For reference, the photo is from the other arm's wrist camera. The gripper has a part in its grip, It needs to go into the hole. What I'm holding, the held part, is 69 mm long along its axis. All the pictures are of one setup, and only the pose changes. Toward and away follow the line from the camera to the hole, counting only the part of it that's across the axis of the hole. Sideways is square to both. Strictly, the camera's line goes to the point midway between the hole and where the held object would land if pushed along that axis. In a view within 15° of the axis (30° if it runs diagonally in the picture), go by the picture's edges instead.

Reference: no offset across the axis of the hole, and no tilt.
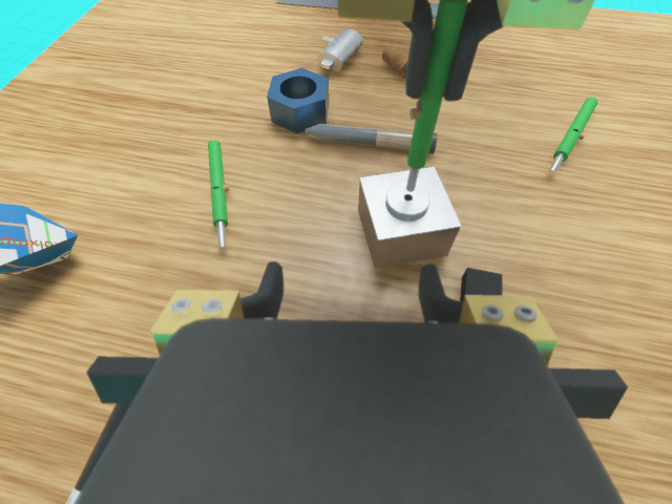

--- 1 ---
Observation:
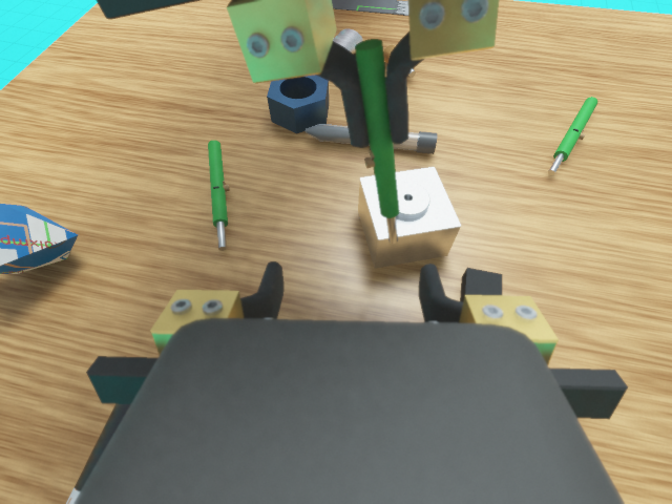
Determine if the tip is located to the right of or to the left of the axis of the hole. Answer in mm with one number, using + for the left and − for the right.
2.0
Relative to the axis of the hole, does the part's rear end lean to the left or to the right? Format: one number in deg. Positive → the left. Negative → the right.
13.1
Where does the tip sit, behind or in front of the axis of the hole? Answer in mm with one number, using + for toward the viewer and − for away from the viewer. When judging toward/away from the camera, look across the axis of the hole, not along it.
23.2
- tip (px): [393, 240]
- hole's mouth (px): [408, 197]
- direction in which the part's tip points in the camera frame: [0.20, 0.67, 0.72]

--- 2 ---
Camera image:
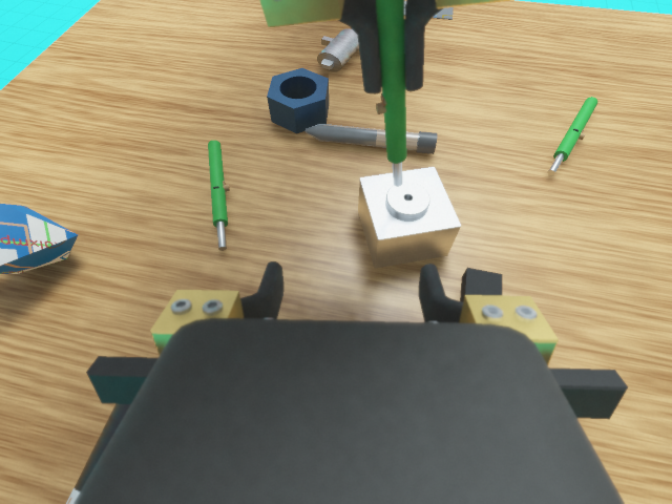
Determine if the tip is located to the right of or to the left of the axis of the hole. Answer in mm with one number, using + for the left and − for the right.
5.1
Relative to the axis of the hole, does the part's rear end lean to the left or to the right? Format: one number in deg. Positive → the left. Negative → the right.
8.4
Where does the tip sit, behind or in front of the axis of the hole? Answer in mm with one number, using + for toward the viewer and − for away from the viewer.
3.0
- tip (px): [397, 183]
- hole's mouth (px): [408, 197]
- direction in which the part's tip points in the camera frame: [0.17, 0.51, 0.84]

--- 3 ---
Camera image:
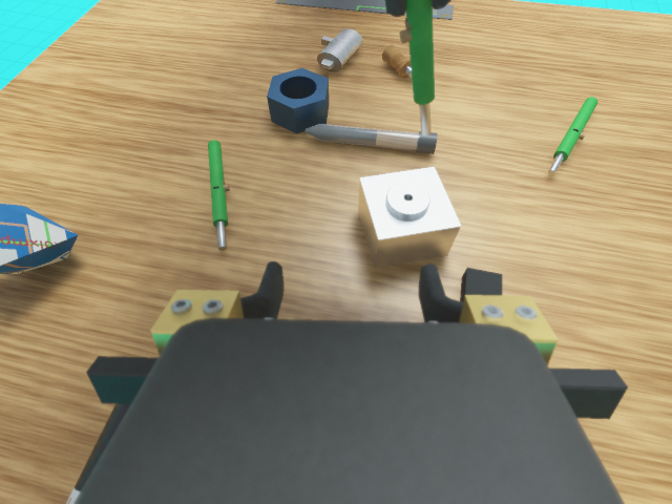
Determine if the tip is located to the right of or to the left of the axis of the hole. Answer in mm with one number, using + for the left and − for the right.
-0.9
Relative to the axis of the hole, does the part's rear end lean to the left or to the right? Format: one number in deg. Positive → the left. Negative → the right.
12.8
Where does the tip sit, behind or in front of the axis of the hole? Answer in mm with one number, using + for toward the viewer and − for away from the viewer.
-7.3
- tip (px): [426, 132]
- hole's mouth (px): [408, 197]
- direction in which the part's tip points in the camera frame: [0.24, 0.52, 0.82]

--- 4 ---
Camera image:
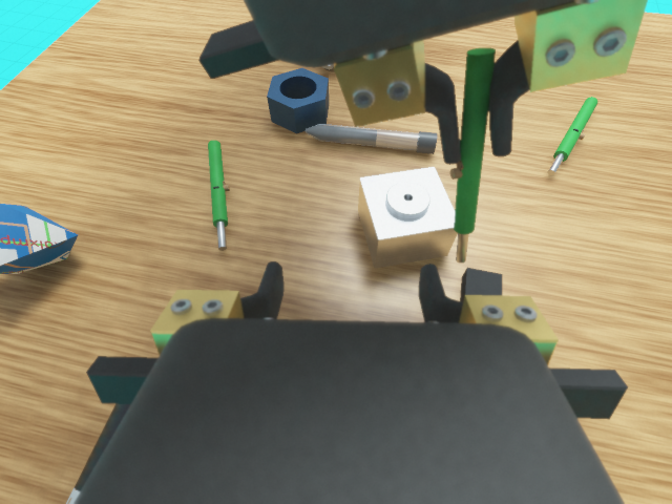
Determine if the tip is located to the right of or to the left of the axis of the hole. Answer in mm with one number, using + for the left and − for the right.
-26.2
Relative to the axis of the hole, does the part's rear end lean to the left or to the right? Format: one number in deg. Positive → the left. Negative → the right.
13.6
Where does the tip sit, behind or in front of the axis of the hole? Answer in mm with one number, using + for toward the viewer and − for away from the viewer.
21.8
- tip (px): [460, 260]
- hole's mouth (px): [408, 197]
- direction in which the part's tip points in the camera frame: [0.13, 0.77, 0.63]
